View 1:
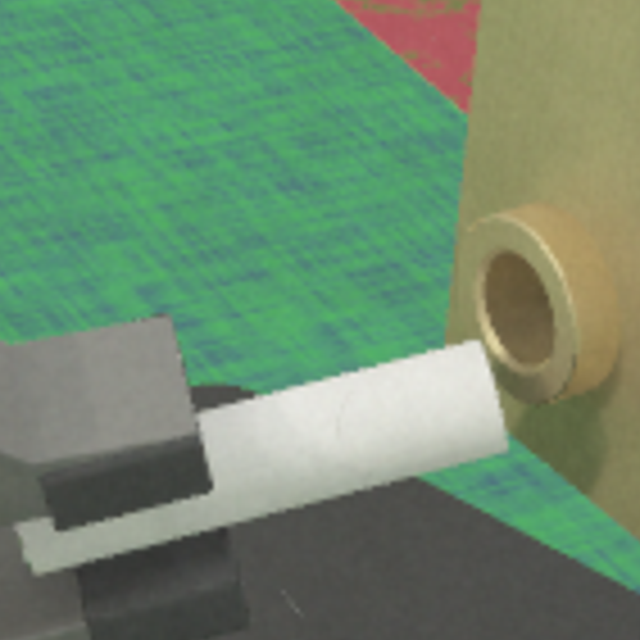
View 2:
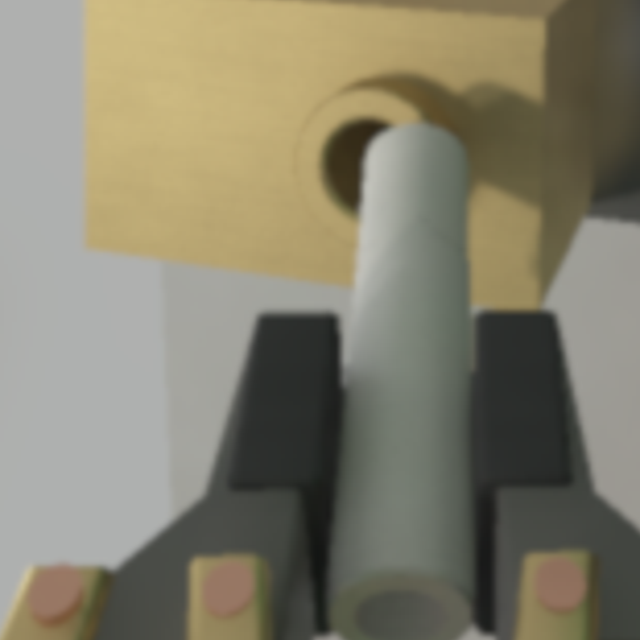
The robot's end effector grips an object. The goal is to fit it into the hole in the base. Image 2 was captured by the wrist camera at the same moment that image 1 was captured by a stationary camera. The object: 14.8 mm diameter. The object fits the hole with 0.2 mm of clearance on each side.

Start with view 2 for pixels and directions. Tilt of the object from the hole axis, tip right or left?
left
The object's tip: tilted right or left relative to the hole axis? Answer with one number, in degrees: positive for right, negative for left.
-15
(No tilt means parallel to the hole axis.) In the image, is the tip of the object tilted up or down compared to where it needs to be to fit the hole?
up
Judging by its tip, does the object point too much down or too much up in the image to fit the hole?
up
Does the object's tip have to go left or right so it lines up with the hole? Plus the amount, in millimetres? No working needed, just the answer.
left, 9.2 mm
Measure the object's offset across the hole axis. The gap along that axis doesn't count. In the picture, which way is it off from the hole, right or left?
right
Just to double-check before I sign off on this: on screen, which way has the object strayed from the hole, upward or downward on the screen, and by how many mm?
Upward, 3.6 mm
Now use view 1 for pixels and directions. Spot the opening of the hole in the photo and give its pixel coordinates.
[514, 311]
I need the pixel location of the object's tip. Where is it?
[492, 395]
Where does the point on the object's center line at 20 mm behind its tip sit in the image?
[341, 435]
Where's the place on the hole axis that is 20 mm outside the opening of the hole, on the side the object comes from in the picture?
[386, 351]
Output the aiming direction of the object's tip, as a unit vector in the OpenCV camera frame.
[0.97, -0.25, -0.01]
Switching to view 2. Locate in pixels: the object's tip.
[417, 163]
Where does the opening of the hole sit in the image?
[370, 170]
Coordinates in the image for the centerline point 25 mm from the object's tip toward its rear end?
[411, 303]
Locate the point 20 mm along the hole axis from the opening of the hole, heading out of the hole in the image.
[318, 218]
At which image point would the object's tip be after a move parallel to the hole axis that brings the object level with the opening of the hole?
[427, 152]
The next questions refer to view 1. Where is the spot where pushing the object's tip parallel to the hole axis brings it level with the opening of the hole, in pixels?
[524, 384]
